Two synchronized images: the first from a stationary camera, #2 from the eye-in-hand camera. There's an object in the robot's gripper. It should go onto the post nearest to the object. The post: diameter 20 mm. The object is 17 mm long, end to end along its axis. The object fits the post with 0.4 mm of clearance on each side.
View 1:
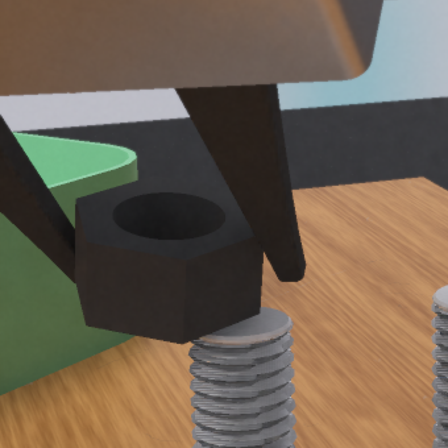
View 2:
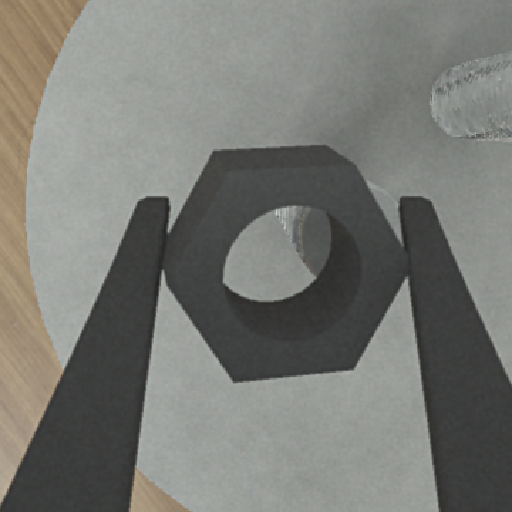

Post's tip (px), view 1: [240, 320]
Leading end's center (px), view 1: [166, 297]
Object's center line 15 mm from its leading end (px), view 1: [168, 225]
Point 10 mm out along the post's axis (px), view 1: [238, 269]
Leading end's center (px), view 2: [271, 241]
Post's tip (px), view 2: [354, 237]
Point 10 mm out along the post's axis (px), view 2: [364, 246]
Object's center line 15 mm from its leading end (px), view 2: [290, 270]
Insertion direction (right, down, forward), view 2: [-0.07, -0.06, 1.00]
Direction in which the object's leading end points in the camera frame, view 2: [-0.21, -0.20, 0.96]
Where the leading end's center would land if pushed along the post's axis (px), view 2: [269, 238]
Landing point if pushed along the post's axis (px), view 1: [167, 316]
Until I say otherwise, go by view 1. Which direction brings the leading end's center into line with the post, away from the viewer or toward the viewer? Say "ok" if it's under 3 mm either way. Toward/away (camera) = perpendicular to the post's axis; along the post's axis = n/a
Toward
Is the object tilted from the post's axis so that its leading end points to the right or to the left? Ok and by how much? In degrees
Left, 4.3 degrees
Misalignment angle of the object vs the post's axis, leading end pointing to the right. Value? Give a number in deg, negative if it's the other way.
-4.3
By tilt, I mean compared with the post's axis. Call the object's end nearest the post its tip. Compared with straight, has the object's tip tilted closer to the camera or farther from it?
Farther from the camera.
